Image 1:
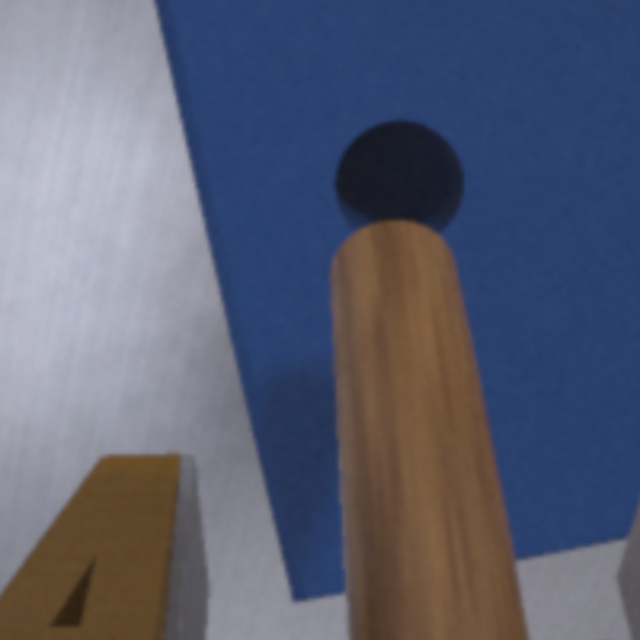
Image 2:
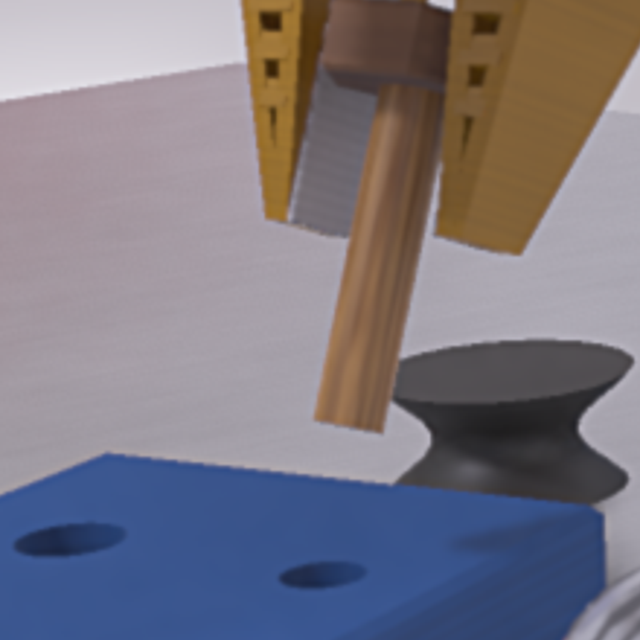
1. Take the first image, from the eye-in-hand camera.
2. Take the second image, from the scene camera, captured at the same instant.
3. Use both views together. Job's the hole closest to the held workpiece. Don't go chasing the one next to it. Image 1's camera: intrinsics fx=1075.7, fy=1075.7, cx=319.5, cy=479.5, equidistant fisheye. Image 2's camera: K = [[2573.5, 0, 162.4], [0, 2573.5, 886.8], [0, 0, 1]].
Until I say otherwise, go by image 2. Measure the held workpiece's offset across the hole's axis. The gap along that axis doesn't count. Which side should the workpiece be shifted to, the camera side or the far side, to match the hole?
The camera side, 1.0 mm.
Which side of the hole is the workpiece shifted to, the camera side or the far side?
The far side, 1.0 mm.
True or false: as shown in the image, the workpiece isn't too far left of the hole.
True
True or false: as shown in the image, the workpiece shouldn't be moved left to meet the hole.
False
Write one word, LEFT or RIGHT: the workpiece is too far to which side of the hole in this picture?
RIGHT
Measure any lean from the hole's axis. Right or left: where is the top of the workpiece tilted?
right
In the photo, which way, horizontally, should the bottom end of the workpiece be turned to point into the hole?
Right
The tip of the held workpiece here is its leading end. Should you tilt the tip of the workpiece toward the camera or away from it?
away
